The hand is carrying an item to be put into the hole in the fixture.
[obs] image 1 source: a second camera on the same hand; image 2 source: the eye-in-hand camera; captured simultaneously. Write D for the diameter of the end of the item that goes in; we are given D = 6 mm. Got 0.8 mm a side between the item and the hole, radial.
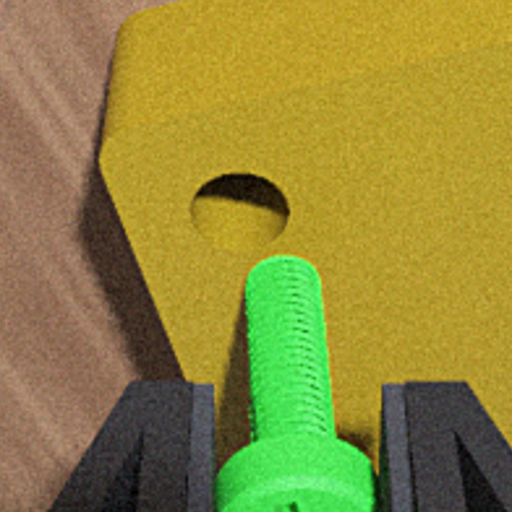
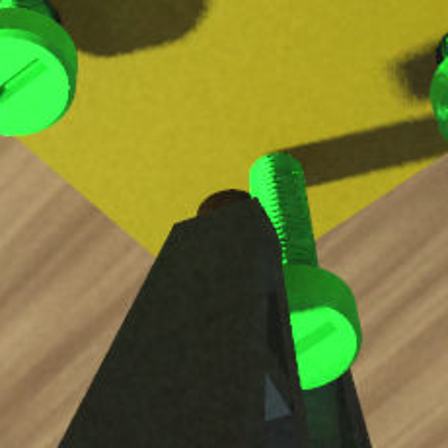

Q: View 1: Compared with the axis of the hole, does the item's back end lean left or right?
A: right

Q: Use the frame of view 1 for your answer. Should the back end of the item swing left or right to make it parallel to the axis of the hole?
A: left

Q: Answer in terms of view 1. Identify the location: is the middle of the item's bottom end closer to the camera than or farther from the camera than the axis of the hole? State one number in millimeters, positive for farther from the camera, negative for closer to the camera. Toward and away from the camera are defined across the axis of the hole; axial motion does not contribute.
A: 6.7

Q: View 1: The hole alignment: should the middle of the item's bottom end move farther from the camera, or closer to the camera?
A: closer

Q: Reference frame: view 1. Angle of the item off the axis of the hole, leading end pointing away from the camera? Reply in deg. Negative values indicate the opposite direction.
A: -0.3

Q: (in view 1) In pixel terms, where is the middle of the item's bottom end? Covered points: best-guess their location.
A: (282, 282)

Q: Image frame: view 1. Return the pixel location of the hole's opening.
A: (239, 212)

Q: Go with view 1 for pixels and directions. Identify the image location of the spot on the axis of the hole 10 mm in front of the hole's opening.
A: (237, 297)

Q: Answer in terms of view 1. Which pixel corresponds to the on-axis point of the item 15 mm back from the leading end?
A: (291, 419)

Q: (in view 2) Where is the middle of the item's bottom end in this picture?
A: (276, 174)

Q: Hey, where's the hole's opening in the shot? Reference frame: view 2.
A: (230, 216)

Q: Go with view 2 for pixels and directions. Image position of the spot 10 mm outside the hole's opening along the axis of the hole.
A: (235, 278)

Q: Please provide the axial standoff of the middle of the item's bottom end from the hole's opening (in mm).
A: 0.3

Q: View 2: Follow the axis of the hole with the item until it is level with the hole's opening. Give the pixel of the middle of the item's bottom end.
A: (276, 172)

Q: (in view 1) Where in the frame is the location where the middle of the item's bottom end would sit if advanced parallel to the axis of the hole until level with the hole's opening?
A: (282, 280)
